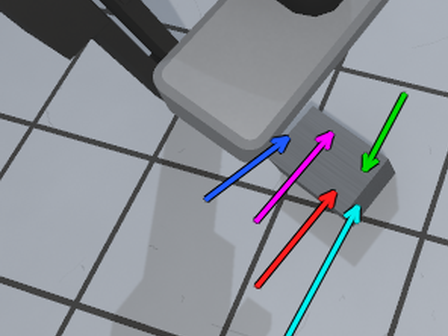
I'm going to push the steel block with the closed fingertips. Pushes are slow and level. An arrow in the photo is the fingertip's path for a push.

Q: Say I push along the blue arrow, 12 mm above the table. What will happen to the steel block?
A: It slides, and turns clockwise by about 40° (seen from above).
